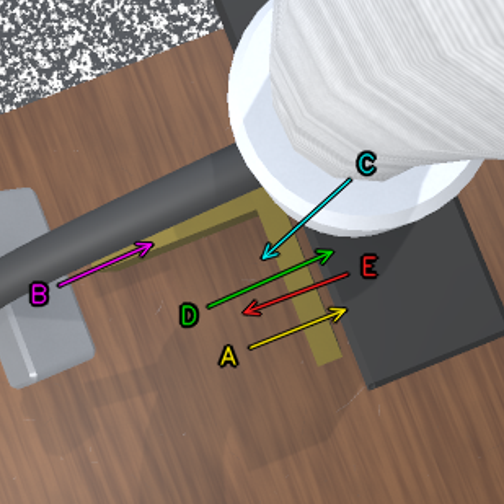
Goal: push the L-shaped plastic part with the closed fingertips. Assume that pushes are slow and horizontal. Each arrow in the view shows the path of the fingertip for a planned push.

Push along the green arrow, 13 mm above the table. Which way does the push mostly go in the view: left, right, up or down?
right

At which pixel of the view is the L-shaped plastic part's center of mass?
[240, 250]

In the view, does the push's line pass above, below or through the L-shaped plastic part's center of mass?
Below it

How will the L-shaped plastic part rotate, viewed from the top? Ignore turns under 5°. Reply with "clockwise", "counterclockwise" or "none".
counterclockwise
